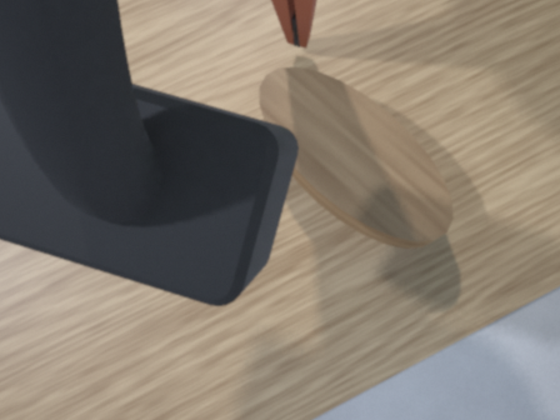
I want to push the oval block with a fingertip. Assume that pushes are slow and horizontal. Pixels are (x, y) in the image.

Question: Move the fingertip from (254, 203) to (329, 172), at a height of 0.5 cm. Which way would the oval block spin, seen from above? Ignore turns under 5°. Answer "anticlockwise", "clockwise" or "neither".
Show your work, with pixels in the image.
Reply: In the image, it goes mostly right.
The center of mass is at (351, 159).
The push's line passes through the center of mass.
Pushing right, through the center of mass, slides it with almost no turn.
Answer: neither
